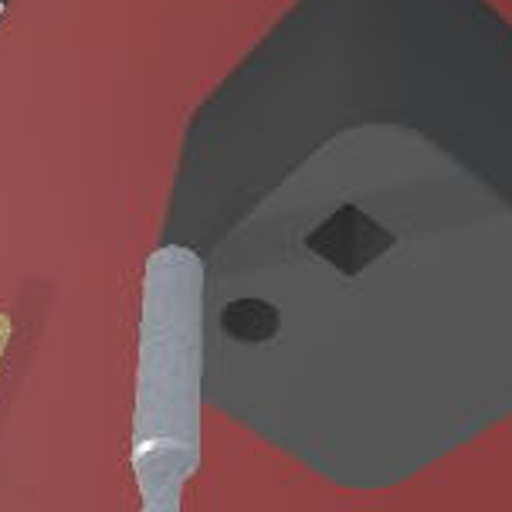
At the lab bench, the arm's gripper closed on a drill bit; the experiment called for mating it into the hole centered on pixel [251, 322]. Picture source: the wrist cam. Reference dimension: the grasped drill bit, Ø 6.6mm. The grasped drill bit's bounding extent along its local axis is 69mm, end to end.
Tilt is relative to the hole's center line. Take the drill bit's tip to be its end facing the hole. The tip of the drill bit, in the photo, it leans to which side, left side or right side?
left
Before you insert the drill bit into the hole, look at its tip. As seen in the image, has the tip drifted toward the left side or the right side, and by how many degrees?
The left side, 6.3 degrees
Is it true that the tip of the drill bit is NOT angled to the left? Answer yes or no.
no
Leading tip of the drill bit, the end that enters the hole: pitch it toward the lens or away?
Toward the lens
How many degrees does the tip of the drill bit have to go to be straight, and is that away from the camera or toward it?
2.2°, toward the camera
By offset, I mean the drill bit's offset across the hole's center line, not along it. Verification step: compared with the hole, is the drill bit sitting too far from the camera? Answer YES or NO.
NO
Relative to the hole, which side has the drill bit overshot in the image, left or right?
Left
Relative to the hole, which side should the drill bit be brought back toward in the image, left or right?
Right
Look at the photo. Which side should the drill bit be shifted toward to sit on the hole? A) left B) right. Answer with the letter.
B
